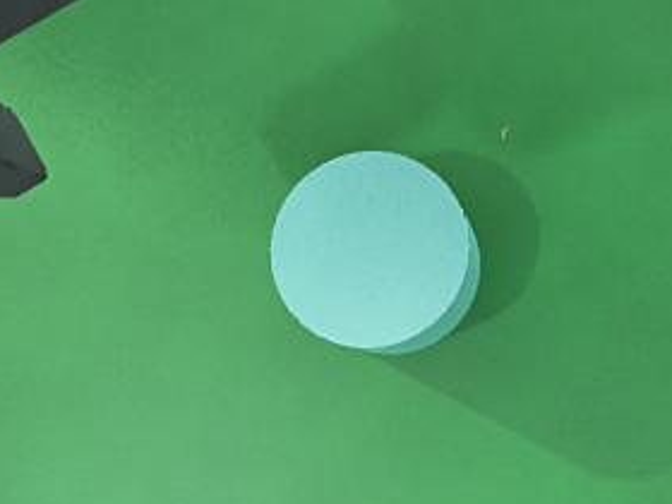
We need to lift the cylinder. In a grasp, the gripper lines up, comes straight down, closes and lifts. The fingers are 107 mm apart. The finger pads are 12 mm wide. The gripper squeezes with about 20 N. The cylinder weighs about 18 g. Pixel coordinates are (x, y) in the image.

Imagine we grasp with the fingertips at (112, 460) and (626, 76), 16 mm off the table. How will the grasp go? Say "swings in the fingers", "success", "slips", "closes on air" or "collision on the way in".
success
